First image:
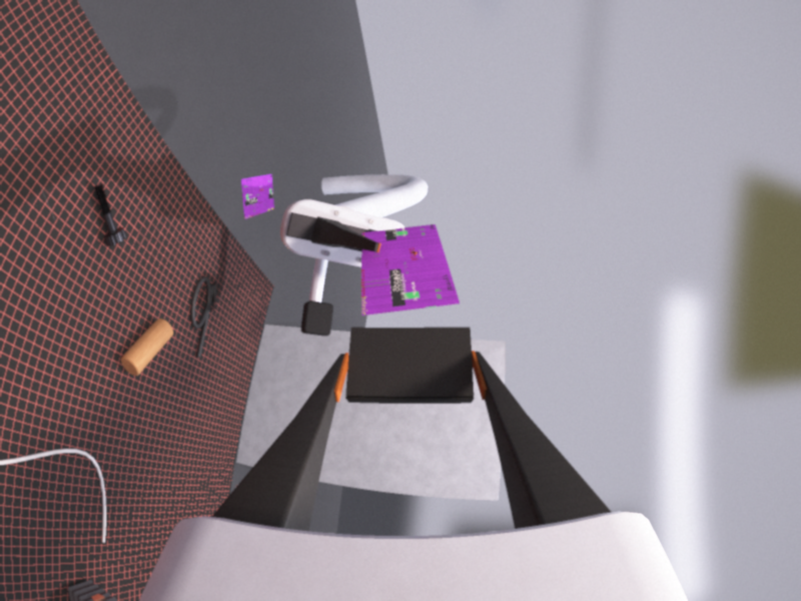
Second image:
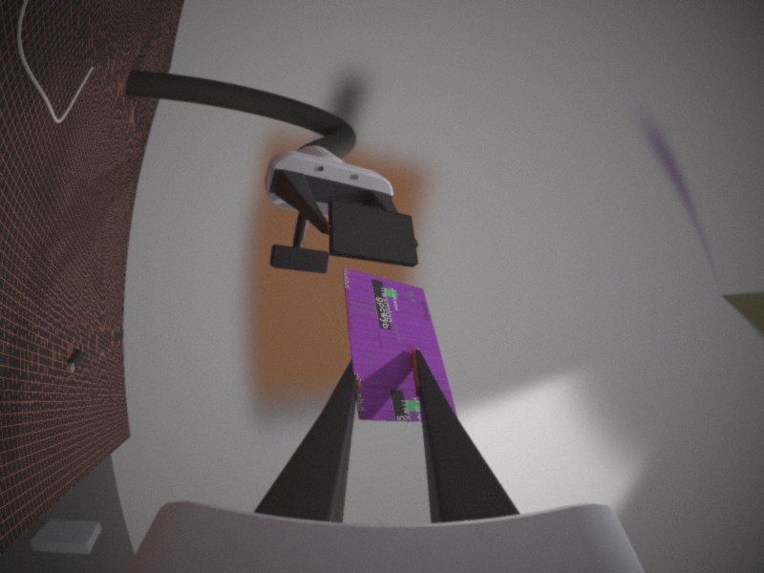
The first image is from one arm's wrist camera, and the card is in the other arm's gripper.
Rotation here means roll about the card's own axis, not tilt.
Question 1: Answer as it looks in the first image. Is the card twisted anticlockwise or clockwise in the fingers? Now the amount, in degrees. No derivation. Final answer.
30 degrees anticlockwise

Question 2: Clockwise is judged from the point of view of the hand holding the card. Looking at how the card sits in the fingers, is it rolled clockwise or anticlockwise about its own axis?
clockwise

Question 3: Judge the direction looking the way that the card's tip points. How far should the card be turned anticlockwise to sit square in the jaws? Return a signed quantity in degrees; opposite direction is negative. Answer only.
30
